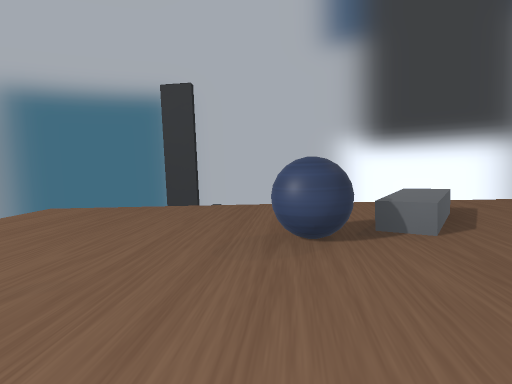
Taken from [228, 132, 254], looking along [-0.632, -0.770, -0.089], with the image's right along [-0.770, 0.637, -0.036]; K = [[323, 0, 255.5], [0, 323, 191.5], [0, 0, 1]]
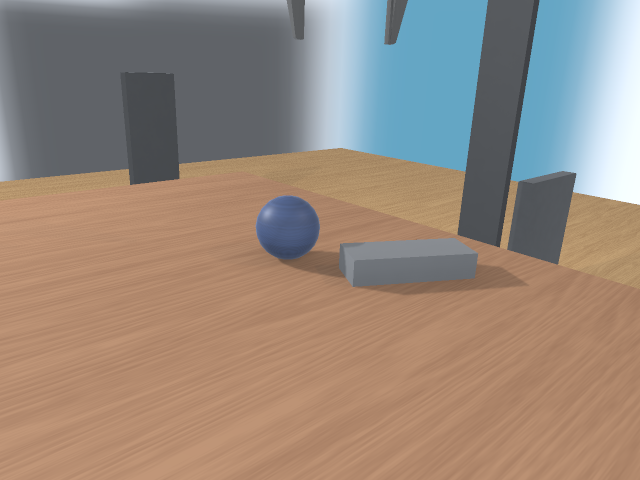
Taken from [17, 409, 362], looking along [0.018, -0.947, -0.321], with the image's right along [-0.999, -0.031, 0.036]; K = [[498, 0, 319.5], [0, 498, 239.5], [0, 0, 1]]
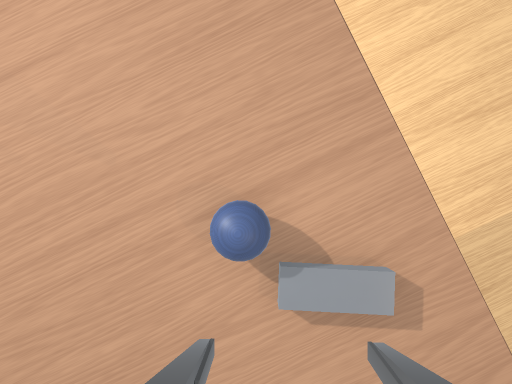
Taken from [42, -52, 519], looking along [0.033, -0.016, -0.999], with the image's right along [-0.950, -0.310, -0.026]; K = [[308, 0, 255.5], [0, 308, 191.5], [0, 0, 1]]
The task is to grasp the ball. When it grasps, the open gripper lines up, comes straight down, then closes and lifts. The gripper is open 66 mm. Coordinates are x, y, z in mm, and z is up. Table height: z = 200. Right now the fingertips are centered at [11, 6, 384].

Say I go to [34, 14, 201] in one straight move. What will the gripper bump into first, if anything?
The block
